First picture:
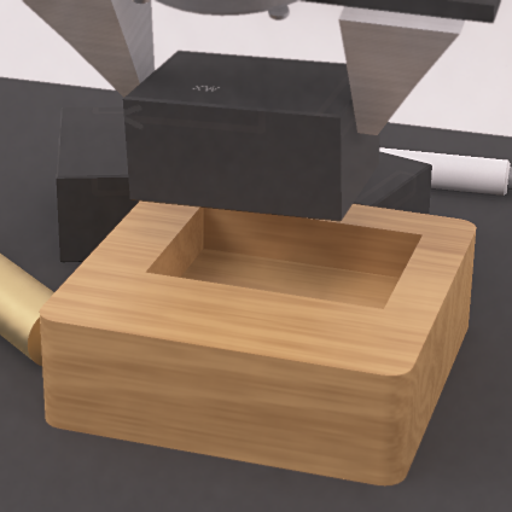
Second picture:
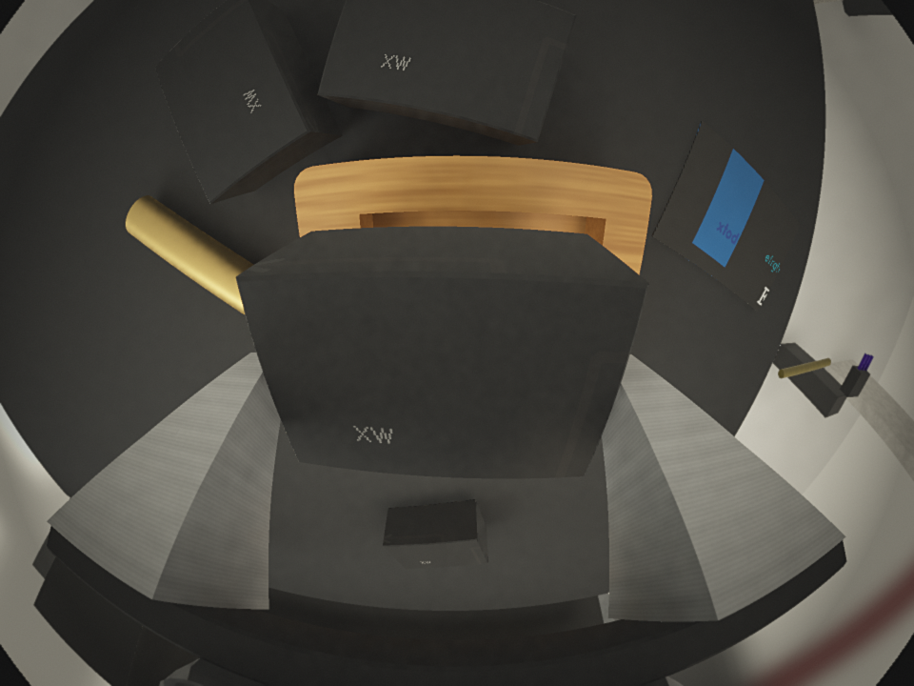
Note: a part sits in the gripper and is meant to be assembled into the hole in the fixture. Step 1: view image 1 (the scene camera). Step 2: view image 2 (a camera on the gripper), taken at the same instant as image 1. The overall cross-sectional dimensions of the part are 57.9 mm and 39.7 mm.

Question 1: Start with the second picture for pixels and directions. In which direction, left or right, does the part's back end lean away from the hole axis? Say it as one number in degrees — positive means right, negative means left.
-3
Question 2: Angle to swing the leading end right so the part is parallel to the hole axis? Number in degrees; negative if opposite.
-3
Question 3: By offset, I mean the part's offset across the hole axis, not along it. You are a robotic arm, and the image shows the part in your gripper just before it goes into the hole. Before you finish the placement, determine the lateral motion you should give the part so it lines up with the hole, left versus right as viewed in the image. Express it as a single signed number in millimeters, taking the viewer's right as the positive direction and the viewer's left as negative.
+9.6 mm
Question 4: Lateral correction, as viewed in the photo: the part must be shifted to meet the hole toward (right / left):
Right
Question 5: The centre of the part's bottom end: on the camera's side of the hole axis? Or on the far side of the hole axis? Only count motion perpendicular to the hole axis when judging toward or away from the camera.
camera's side
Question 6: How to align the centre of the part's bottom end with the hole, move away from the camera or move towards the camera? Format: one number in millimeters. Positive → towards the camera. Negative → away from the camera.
-4.0
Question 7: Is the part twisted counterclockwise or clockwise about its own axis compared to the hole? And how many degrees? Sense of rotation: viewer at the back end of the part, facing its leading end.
0°
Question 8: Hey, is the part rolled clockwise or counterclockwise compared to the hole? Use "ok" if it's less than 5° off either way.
ok
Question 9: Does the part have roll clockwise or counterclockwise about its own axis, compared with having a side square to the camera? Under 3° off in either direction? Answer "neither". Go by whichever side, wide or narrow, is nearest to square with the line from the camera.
counterclockwise
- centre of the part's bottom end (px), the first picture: (257, 182)
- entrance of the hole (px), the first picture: (288, 253)
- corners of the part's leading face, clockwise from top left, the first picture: (183, 148), (376, 166), (340, 221), (133, 200)
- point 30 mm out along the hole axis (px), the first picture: (290, 150)
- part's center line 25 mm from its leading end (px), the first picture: (254, 95)
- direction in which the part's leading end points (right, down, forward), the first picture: [0.01, 0.89, 0.45]
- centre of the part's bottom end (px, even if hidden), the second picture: (446, 314)
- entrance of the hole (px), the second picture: (483, 295)
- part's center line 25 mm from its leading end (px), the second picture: (435, 383)
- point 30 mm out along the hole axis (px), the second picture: (495, 355)
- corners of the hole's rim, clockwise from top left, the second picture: (359, 214), (606, 218), (580, 364), (376, 365)
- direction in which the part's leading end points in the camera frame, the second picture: [0.05, -0.50, 0.86]
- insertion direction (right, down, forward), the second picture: [0.00, -0.51, 0.86]
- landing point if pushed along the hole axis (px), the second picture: (447, 284)
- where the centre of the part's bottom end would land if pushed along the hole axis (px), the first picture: (256, 243)
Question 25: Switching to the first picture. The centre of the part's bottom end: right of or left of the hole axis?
left
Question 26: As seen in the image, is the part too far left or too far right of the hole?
Too far left
